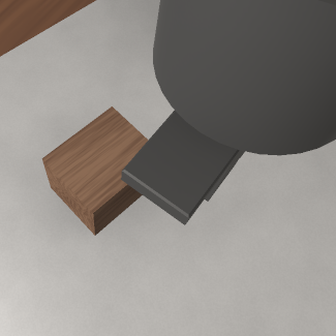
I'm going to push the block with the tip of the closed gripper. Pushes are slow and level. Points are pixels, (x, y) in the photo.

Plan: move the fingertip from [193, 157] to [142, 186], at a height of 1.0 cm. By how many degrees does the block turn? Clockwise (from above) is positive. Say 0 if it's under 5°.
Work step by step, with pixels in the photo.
In the photo, it goes mostly left.
The center of mass is at [103, 172]. Projected to the push's height, it's at [103, 177].
The push's line passes below the center of mass.
Pushing left, below the center of mass, turns it clockwise.
Answer: 22
